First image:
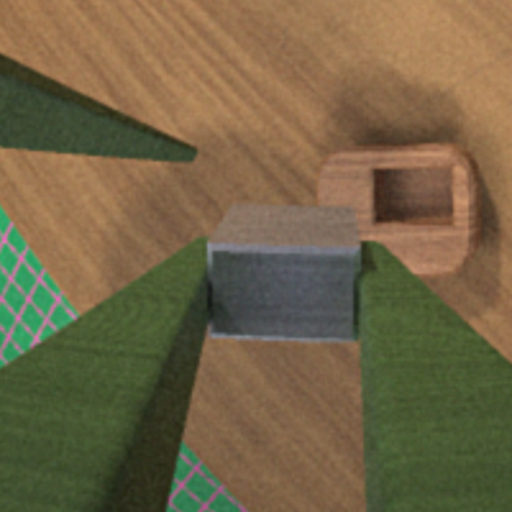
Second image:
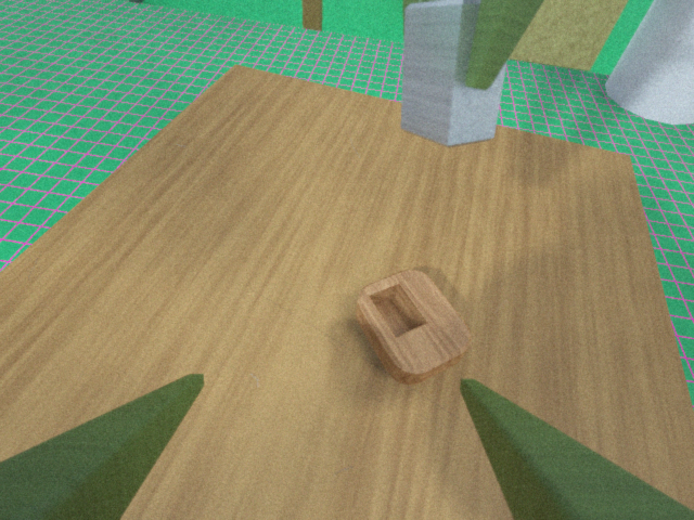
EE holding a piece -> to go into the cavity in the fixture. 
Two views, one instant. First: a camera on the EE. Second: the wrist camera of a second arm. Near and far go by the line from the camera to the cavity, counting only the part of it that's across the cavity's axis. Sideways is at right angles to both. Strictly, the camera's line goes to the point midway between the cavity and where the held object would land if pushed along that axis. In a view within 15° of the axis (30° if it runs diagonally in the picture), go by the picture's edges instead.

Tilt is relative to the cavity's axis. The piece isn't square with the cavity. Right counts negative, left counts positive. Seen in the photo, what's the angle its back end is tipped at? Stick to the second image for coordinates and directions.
11°
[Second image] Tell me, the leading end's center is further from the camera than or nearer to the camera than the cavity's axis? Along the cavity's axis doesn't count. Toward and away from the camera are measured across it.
Nearer
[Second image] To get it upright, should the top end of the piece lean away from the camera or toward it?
toward
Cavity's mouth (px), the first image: [412, 197]
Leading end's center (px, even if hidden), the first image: [293, 243]
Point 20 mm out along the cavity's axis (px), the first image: [393, 207]
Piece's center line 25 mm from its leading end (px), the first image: [284, 288]
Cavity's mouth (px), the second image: [397, 307]
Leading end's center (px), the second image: [444, 136]
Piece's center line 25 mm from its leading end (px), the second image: [455, 19]
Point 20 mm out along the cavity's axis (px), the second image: [406, 280]
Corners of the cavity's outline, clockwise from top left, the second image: [369, 294], [399, 282], [427, 321], [396, 336]
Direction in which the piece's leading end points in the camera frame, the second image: [0.03, 0.84, 0.55]
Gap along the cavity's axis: 85 mm
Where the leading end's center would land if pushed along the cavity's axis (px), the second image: [392, 310]
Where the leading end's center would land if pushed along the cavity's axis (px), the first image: [411, 188]
